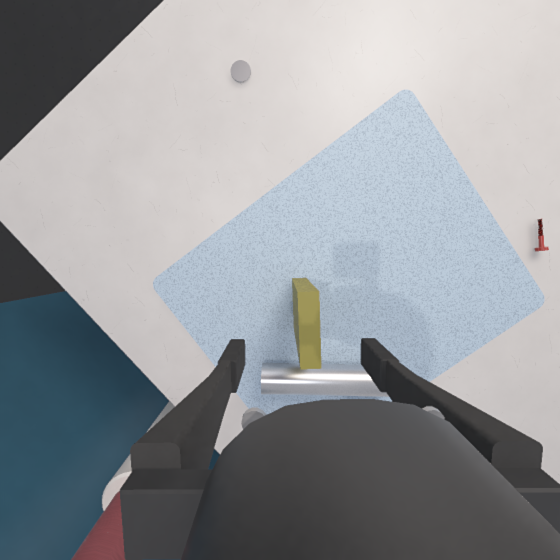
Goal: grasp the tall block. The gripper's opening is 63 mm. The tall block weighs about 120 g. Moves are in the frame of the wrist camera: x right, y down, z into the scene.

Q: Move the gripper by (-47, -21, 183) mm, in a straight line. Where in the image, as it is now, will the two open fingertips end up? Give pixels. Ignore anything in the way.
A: (226, 295) and (277, 294)

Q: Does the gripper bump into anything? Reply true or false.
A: true

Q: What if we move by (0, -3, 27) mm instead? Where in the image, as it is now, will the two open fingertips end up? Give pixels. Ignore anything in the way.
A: (250, 336) and (348, 336)

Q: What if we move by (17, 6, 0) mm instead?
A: (275, 362) and (390, 361)

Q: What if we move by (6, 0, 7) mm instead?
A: (257, 348) and (366, 347)

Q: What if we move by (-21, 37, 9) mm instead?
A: (210, 411) and (318, 410)
